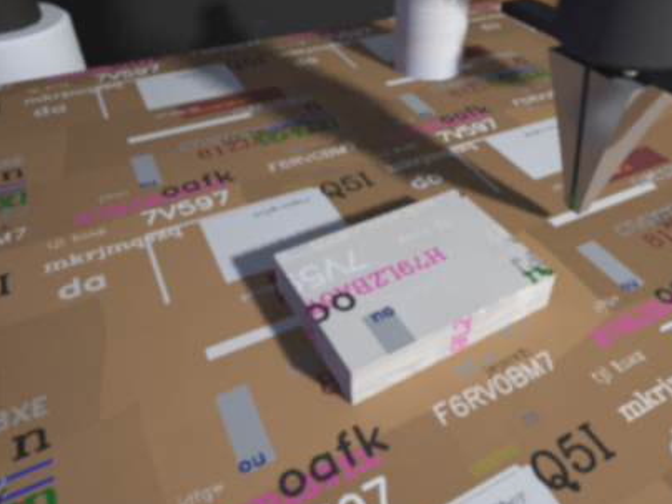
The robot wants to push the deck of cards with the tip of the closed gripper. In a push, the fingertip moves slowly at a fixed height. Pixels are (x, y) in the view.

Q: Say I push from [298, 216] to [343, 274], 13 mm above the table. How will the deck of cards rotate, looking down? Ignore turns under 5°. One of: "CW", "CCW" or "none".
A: CCW
